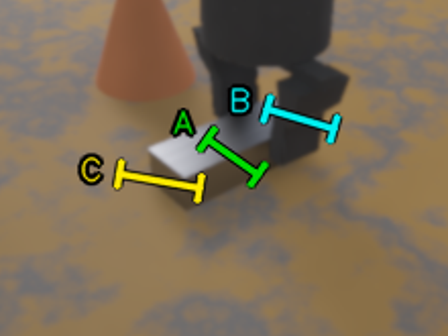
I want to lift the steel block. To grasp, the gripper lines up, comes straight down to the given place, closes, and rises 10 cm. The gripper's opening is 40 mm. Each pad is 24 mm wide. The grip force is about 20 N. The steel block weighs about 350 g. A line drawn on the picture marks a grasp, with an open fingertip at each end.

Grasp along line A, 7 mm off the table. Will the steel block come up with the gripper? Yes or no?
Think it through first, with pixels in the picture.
Open fingertips: (207, 139) and (257, 174)
Way in: clear.
The fingers overlap it by 13 mm from their tips.
Width at the pads: 28 mm
Once gripped, the pads press on it head-on.
Weight: about 350 g
Center of mass: (232, 150), 1 mm horizontally from the middle of where it's gripped
The pads can hold that.
Answer: Yes
